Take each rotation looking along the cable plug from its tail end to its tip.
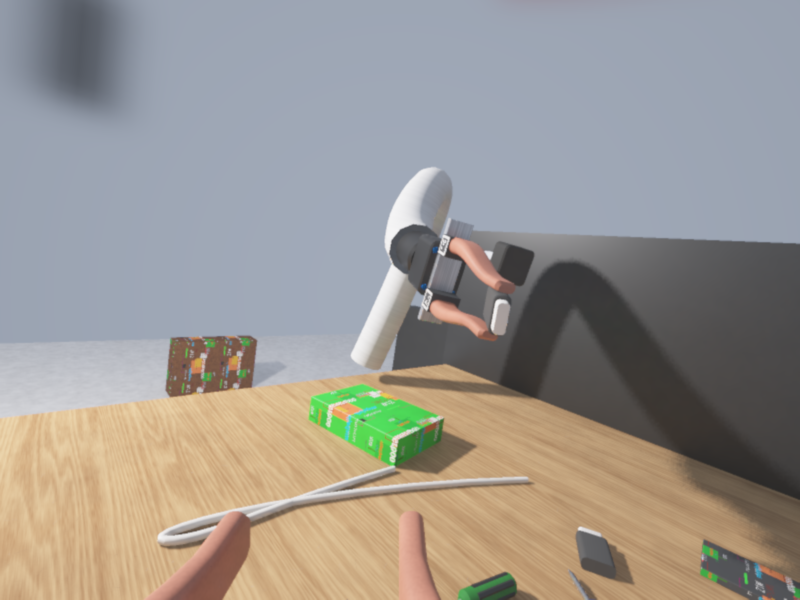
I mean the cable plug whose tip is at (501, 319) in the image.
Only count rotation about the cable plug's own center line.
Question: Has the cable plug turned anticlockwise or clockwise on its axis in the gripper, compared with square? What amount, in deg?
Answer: 9 degrees clockwise
